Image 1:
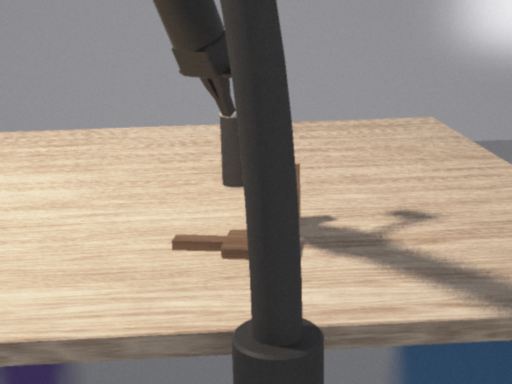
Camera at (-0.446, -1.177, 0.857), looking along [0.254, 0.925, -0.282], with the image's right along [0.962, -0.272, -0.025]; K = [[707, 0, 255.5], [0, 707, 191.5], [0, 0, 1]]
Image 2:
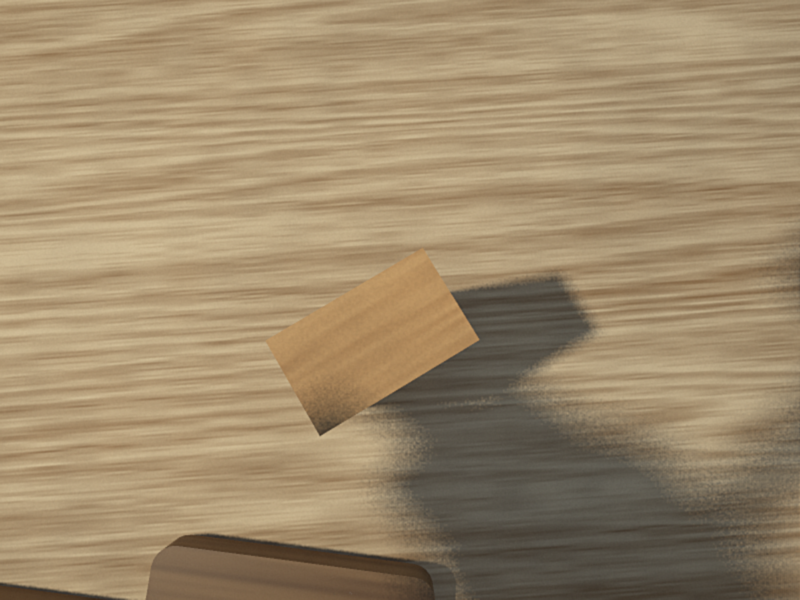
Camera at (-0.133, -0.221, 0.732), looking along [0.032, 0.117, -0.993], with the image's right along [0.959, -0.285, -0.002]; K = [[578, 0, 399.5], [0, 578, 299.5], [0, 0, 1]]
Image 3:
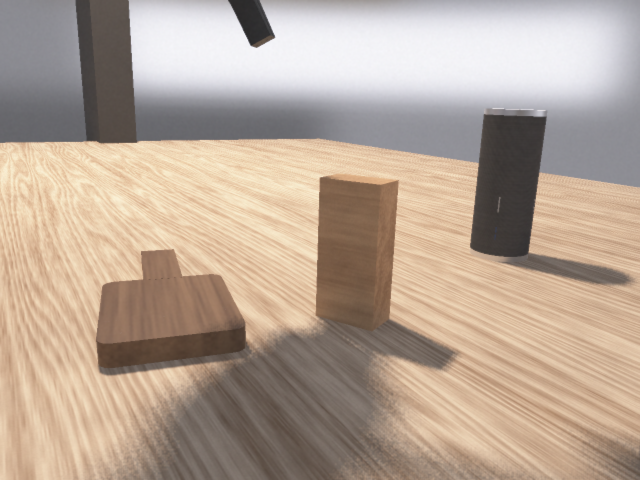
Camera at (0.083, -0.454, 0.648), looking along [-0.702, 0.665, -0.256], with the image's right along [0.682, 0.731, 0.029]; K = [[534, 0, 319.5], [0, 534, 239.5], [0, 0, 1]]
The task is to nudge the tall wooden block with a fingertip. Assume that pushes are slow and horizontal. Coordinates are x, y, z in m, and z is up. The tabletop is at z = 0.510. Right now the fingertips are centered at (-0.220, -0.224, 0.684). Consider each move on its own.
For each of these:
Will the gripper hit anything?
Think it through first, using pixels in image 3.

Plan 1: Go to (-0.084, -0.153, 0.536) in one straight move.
Path of the gripper's tip: (263, 41) to (477, 282)
Height above the table: 0.174 m to 0.026 m
After 0.180 m, a finger hits the tall wooden block at (397, 179).
Answer: Yes.

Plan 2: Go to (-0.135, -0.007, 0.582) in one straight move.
Path of the gripper's tip: (263, 41) to (520, 183)
Height above the table: 0.174 m to 0.072 m
After 0.234 m, a finger hits the can at (505, 154).
Answer: Yes.
